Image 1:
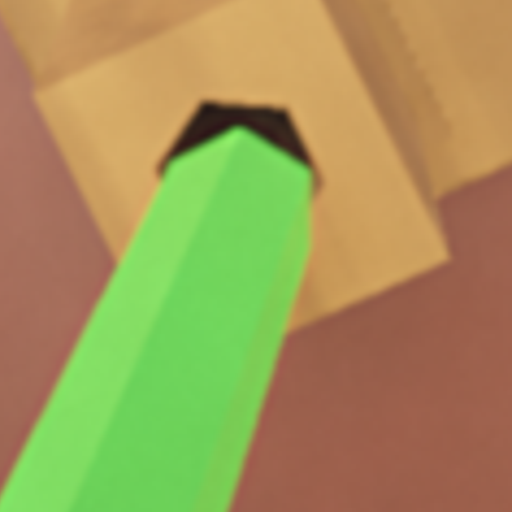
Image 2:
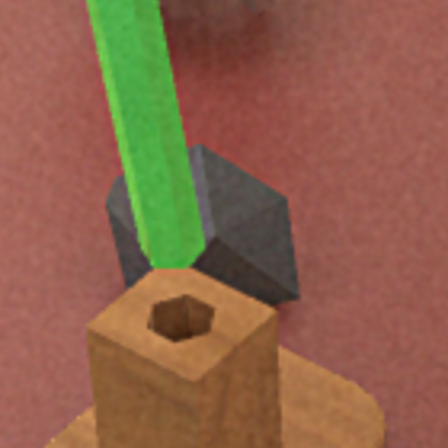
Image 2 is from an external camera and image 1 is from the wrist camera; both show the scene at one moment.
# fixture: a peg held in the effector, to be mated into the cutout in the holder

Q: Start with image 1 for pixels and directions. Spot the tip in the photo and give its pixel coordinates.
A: (240, 206)
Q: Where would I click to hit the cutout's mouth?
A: (239, 176)
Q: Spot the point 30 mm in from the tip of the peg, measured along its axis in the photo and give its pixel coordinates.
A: (152, 421)
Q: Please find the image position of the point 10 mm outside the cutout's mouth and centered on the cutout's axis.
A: (237, 220)
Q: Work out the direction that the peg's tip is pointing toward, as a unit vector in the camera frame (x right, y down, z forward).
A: [0.24, -0.14, 0.96]
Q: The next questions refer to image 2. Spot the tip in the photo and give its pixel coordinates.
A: (173, 247)
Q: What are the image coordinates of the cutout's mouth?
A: (181, 318)
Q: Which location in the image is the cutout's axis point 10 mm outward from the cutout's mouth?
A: (177, 265)
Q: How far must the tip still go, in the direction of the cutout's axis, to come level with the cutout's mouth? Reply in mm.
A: 12.1 mm
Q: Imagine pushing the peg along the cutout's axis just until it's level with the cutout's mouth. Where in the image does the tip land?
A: (178, 312)
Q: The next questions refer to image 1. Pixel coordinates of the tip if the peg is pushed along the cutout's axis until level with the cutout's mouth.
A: (242, 153)
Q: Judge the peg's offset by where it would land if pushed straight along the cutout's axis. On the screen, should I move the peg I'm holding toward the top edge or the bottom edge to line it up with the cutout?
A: bottom
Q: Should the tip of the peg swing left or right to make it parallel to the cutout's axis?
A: Left
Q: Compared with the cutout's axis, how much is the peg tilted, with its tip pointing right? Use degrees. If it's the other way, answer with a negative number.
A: 7
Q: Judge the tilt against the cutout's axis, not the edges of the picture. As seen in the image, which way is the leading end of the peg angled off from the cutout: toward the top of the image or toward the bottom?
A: top
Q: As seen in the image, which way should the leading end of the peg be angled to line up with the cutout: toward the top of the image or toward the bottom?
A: bottom
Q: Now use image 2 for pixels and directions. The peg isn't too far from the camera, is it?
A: Yes, it is.
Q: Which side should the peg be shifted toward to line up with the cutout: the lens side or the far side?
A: the lens side
